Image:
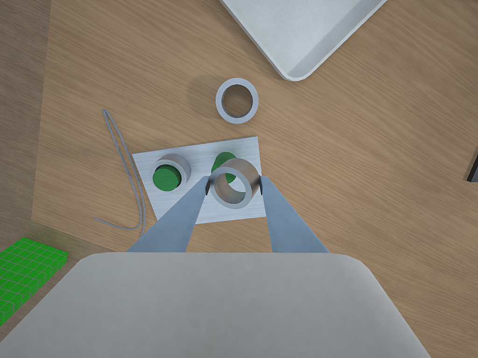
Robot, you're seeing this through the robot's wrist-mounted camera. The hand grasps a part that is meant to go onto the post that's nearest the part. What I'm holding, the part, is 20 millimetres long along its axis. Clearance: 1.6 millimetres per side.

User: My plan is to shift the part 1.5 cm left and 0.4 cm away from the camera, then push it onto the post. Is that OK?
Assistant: Not yet. Tilt the part's back end 21° right and 6° toward the camera, pivoting on its leading end. Then make that move, and push it straight on.
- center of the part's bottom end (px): (239, 178)
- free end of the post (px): (223, 172)
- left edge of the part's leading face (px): (220, 171)
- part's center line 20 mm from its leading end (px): (229, 188)
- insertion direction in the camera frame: [0.02, -0.41, 0.91]
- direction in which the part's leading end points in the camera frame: [0.39, -0.41, 0.82]
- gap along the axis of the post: 1.5 cm
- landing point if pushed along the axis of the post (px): (239, 171)
